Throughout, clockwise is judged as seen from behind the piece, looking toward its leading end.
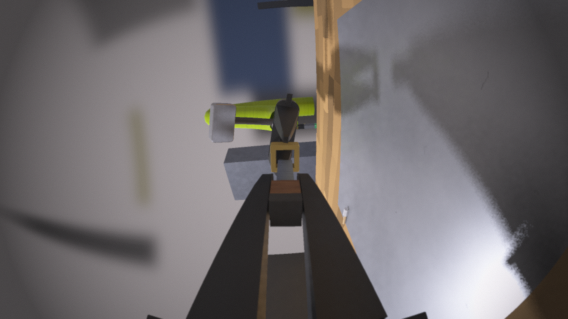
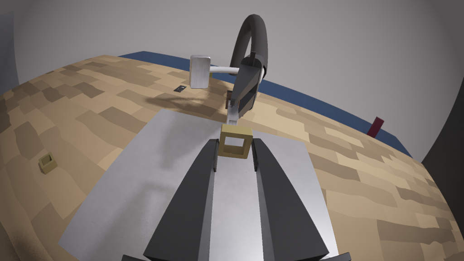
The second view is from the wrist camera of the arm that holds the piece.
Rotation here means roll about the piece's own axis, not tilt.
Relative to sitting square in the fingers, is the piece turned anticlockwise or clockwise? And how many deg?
Clockwise, 10 degrees

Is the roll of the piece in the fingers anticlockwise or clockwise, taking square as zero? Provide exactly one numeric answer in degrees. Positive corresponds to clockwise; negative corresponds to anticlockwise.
10
